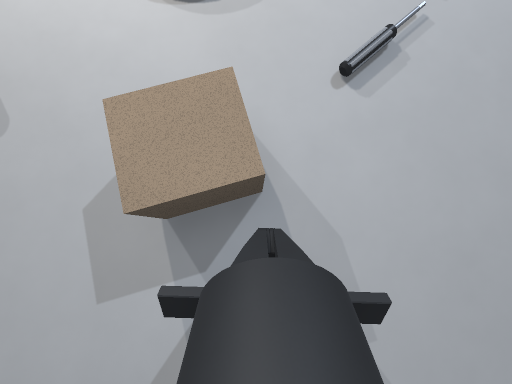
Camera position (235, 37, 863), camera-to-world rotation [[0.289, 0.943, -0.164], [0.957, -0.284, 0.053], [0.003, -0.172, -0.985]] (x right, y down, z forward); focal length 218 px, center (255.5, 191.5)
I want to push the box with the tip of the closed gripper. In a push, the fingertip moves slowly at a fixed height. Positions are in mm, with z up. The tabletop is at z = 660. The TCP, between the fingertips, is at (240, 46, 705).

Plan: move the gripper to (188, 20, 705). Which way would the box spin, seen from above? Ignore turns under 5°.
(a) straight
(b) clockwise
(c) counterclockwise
a
